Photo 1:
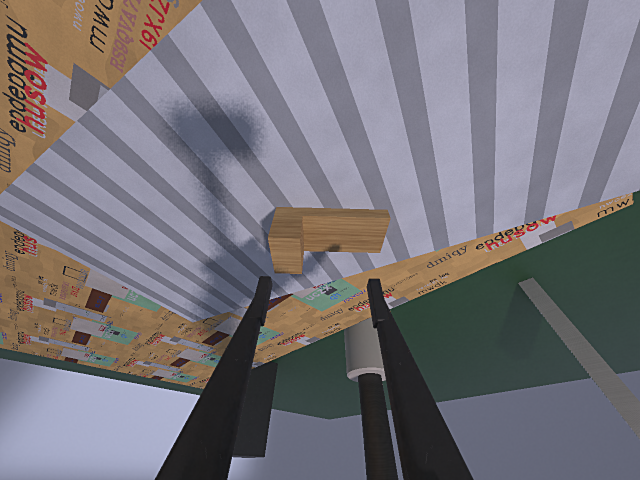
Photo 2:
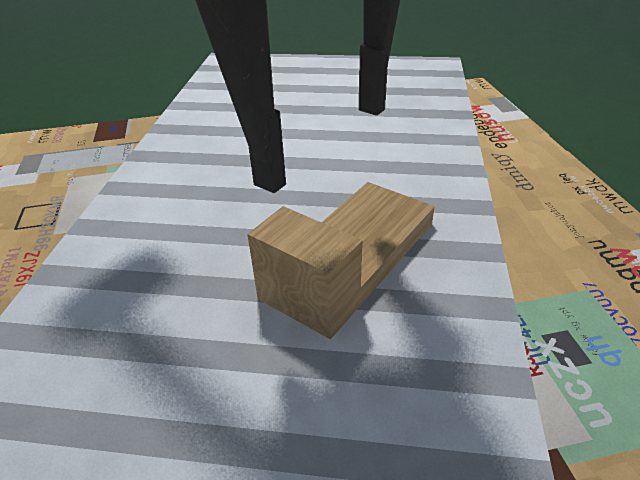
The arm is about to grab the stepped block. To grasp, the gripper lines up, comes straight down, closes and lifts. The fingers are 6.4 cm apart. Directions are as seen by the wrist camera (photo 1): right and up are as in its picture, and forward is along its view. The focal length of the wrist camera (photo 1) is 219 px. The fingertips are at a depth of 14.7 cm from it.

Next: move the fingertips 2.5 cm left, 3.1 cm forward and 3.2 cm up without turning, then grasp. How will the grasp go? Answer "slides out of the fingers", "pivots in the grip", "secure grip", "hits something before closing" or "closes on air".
secure grip

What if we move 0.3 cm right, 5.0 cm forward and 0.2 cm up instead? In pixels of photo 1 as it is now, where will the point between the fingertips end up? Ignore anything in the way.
(323, 268)

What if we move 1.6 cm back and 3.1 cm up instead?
(319, 234)
